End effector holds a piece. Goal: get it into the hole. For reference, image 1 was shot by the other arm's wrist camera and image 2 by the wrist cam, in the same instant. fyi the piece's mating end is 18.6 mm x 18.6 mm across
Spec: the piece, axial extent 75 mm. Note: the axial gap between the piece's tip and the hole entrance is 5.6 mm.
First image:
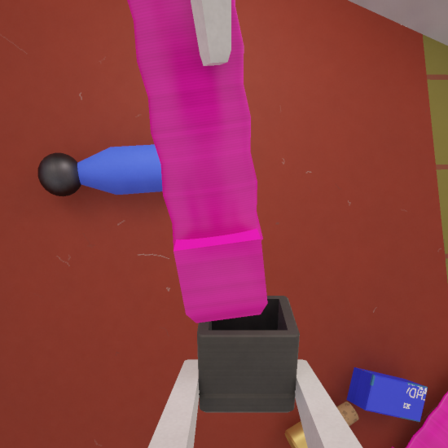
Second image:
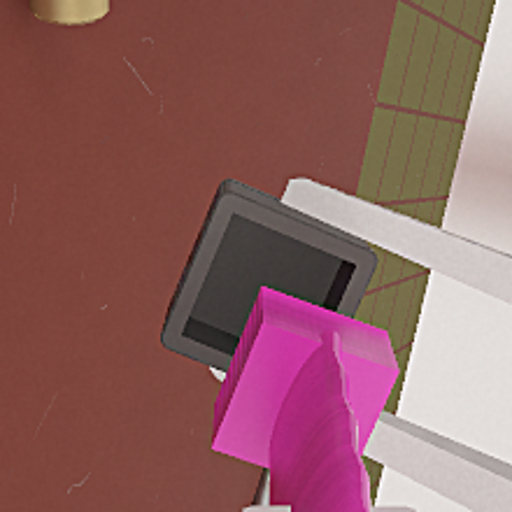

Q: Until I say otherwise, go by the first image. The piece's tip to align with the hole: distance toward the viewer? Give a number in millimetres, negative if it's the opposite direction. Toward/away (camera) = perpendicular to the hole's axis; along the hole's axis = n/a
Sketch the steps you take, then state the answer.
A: Tip at [227, 304], hole at [246, 313]
Gap along the axis ≈ 5.6 mm
Pushed straight in, it lands at [227, 324]
Its miss has a component of 11.7 px toward the viewer
Scale that way ≈ 1.69 px/mm
Offset = 11.7 / 1.69 = 6.9 mm
So: -6.9
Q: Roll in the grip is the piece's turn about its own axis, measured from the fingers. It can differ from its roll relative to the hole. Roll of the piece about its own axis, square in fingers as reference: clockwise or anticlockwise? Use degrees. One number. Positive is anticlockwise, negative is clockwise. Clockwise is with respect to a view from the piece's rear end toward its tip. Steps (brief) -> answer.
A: Across its tip, its midline runs from [197, 308] to [257, 300]
Square in the fingers, that would run from [198, 313] to [253, 296]
So it's rolled about 21° clockwise
So: -21
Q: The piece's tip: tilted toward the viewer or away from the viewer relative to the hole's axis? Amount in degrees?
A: 2 degrees away
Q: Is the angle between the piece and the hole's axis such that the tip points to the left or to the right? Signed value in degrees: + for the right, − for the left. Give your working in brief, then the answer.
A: Tip at [227, 304]
50 mm back along its center line: [194, 81]
If it were straight, that would be at [226, 80]
The difference has a component of 31.8 px to the left
At about 4.96 px/mm, that's 31.8 / 4.96 = 6.4 mm
Its rear end leans asin(6.4 / 50) = 7° that way, so its tip points to the right
So: 7
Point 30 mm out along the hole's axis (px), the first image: [248, 200]
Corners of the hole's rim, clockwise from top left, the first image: [211, 298], [279, 298], [287, 330], [208, 330]
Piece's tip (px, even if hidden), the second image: [298, 358]
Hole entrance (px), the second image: [268, 300]
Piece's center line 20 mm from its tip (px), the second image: [304, 414]
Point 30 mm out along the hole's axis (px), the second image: [275, 344]
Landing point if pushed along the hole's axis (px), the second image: [296, 349]
